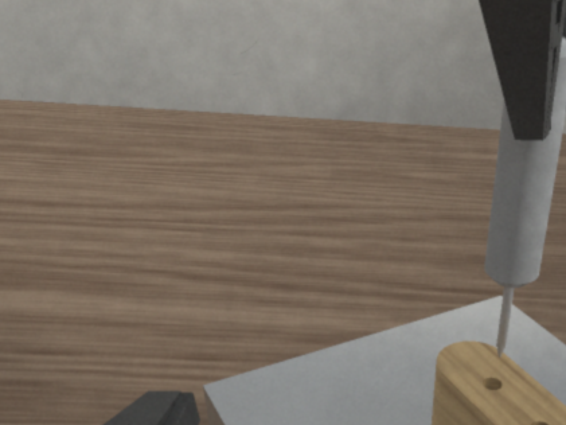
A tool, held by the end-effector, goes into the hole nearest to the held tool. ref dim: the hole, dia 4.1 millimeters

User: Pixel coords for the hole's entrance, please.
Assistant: (492, 383)

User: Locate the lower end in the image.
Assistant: (499, 357)

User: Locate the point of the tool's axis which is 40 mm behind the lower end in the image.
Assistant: (525, 169)

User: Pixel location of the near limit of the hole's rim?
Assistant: (491, 390)

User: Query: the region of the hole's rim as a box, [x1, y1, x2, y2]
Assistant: [482, 377, 502, 390]

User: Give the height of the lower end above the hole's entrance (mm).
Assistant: 5.1 mm

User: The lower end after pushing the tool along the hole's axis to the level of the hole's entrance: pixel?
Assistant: (496, 377)

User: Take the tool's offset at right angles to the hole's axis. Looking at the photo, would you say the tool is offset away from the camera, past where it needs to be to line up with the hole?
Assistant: Yes

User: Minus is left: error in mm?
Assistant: 0.6 mm

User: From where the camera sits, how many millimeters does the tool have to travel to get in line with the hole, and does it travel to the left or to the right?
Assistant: 0.6 mm, to the left

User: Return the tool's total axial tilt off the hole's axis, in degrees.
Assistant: 0 degrees
